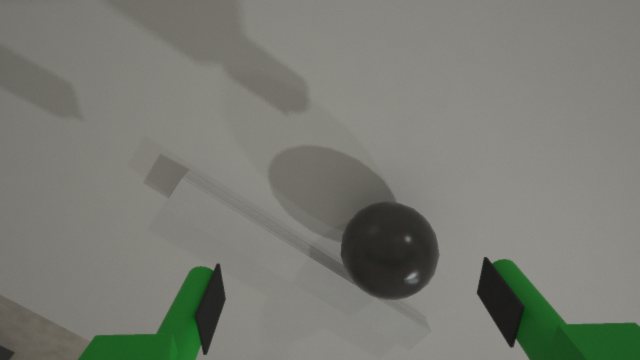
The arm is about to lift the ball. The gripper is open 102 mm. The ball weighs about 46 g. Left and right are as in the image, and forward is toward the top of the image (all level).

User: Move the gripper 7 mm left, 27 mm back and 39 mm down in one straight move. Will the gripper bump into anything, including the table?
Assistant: Yes
